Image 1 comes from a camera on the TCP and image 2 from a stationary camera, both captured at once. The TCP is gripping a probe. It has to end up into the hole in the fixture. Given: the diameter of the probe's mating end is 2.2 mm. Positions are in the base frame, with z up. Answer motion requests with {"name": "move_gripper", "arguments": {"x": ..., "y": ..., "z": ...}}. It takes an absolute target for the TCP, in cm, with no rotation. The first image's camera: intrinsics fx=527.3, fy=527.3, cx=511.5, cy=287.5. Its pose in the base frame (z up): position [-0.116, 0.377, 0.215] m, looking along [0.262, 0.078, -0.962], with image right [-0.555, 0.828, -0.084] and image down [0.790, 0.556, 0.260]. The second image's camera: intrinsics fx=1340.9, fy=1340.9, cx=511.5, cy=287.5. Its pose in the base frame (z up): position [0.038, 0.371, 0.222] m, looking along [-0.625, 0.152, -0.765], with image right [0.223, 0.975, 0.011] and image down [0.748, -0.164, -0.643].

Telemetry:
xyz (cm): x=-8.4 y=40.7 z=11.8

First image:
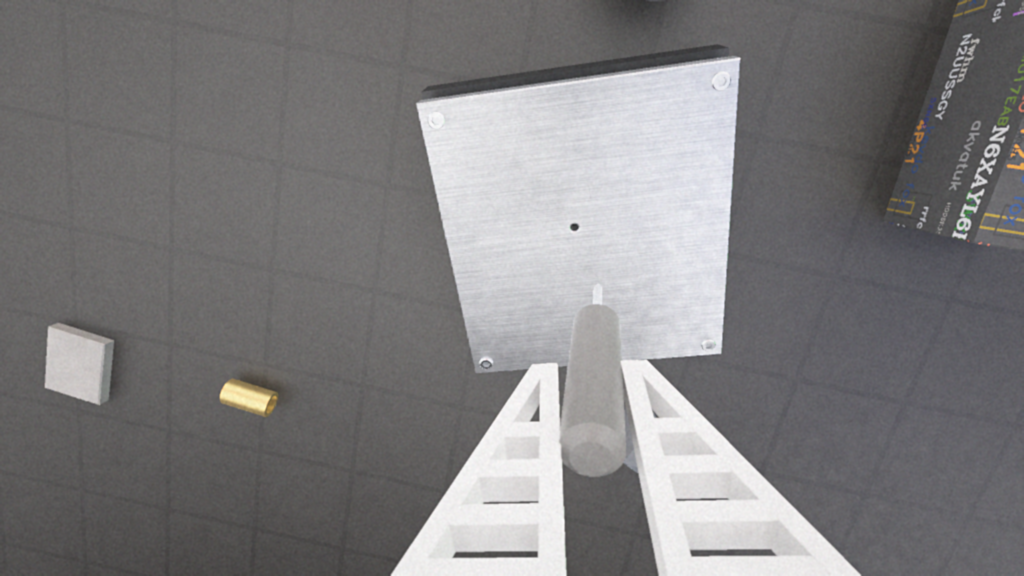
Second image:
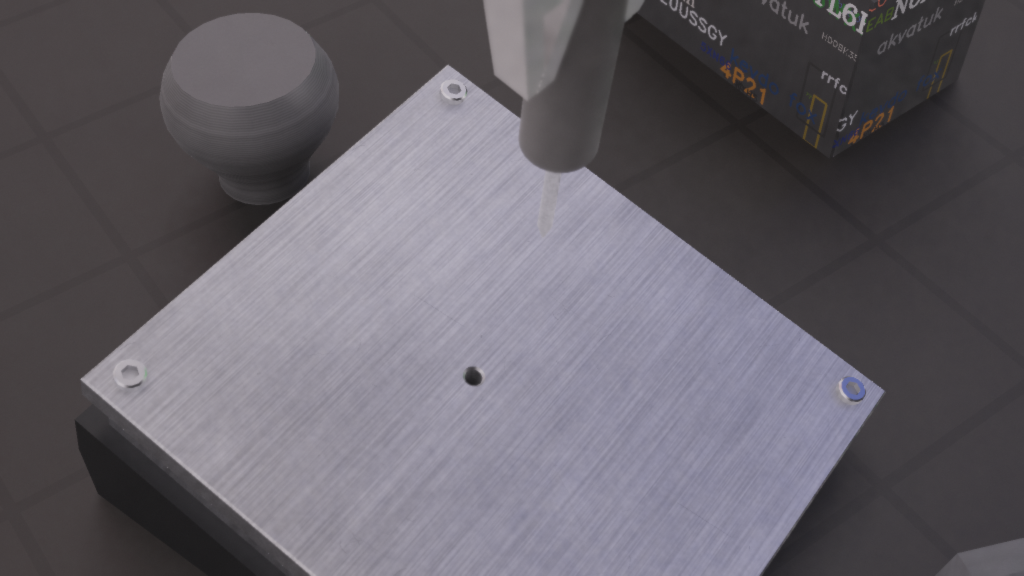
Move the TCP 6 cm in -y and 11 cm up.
{"name": "move_gripper", "arguments": {"x": -8.4, "y": 34.7, "z": 22.8}}
